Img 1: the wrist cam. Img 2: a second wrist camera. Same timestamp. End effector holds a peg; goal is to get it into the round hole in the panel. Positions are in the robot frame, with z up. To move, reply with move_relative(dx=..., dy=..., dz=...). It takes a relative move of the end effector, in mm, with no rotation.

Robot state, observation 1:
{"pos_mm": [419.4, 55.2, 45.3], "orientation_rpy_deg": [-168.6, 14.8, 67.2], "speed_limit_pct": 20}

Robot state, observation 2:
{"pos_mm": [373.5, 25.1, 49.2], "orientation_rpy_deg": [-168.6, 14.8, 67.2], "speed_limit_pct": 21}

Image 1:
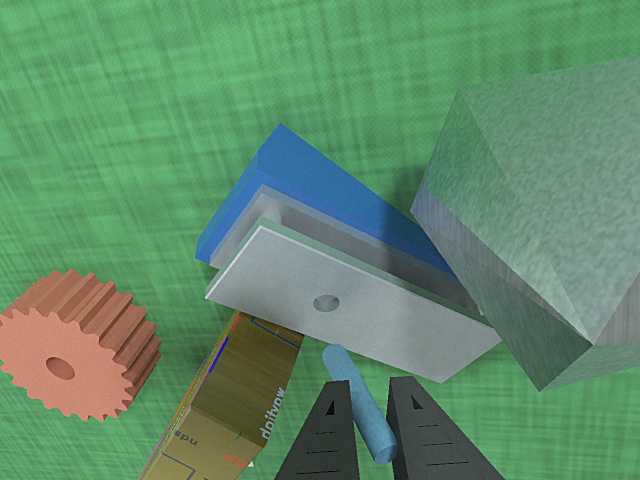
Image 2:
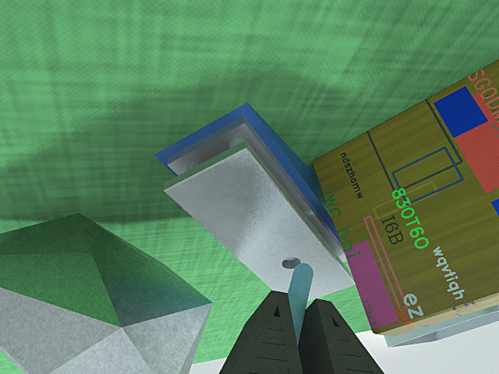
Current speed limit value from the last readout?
21%
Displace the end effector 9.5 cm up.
move_relative(dx=0.0, dy=0.0, dz=95.0)
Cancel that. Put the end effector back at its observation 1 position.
move_relative(dx=45.9, dy=30.1, dz=-3.9)
